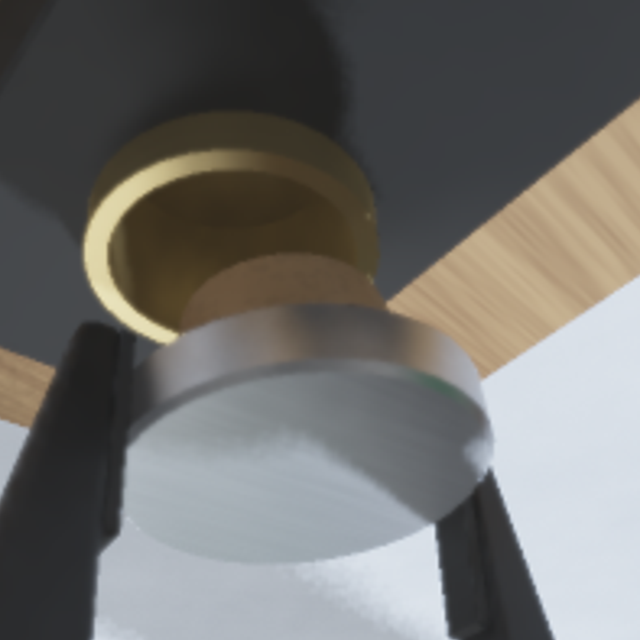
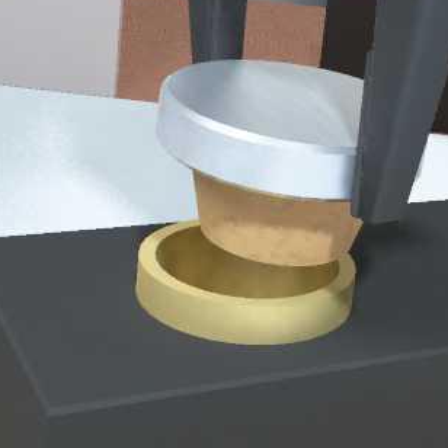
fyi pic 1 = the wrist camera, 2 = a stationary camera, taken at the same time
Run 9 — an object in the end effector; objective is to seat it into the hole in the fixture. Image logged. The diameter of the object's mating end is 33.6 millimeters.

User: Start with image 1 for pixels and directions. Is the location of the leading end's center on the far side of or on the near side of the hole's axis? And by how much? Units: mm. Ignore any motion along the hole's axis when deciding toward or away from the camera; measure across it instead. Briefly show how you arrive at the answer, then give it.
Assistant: Image 1: leading end at [282, 323], hole at [232, 264]
Image 2: leading end at [275, 231], hole at [248, 258]
Let g be the gap along the axis, d the offset away from image 1's camera, and s the offset to the right in image 1
s ≈ 6.6 mm
In image 1 it looks 8.0 mm out along the axis: 0.73 g + 0.68 d - 0.02 s = 8.0
In image 2 it looks 5.1 mm out along the axis: 0.92 g - 0.35 d - 0.18 s = 5.1
Solving: g = 8.1 mm, d = 3.3 mm
So: far side, 3.3 mm

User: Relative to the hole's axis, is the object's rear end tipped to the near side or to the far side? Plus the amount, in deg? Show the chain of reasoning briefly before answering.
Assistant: If it were straight, the object would be seen about 50° from end-on
It's seen about 51° from end-on
Its rear end leans 51 - 50 = 1° to the far side, so its leading end points to the near side
So: far side, 1°

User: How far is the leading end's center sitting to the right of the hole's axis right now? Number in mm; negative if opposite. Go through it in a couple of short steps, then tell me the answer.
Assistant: Leading end at [282, 323], hole at [232, 264]
Gap along the axis ≈ 8.1 mm
Pushed straight in, it lands at [280, 279]
Its miss has a component of 47.6 px right
Scale that way ≈ 7.2 px/mm
Offset = 47.6 / 7.2 = 6.6 mm
So: +6.6
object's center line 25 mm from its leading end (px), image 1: [302, 481]
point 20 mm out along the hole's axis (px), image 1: [234, 381]
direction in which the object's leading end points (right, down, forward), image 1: [-0.08, -0.83, 0.55]
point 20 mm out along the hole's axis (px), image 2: [258, 156]
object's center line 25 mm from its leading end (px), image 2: [297, 100]
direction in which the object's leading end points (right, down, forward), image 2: [-0.16, 0.94, 0.29]
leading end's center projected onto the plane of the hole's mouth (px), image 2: [271, 273]
